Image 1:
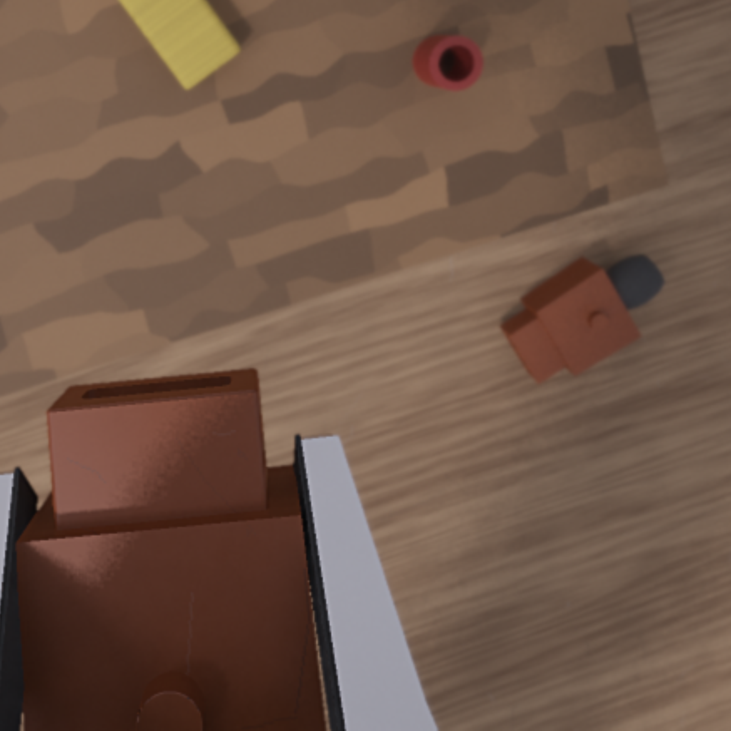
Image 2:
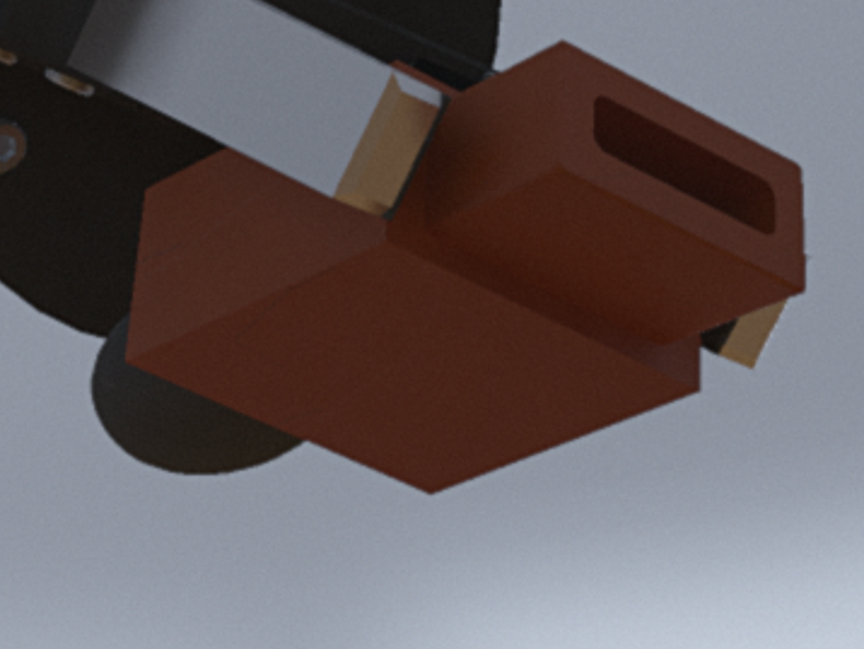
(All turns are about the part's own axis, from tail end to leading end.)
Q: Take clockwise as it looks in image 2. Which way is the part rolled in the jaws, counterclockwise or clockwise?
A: clockwise
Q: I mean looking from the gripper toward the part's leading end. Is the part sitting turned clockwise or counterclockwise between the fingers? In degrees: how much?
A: counterclockwise, 4 deg
